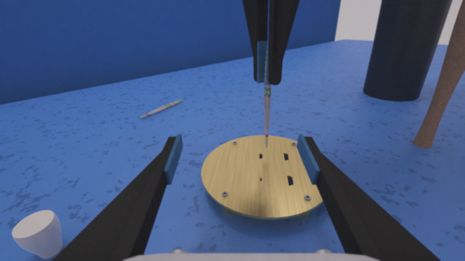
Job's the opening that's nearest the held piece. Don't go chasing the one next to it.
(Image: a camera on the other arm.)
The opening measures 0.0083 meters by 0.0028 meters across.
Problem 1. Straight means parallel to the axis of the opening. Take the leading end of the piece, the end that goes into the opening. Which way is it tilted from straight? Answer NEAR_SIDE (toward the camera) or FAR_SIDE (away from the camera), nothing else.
NEAR_SIDE

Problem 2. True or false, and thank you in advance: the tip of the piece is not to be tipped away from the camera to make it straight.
False

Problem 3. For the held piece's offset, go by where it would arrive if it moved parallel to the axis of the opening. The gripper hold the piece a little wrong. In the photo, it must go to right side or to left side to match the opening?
Left side

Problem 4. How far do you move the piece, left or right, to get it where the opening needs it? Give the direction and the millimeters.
4.6 mm left

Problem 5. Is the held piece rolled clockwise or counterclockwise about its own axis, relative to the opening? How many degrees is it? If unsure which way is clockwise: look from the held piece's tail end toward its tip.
Can't tell exactly from this view: somewhere between 1° counterclockwise and 51° counterclockwise. I'd look again from closer, or from another side.
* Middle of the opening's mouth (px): (260, 156)
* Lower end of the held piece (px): (266, 146)
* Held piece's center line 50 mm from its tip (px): (267, 89)
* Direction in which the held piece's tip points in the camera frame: [0.03, 0.93, 0.36]
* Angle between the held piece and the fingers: 0°
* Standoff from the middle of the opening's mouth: 10.8 mm
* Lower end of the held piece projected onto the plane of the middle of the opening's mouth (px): (265, 156)
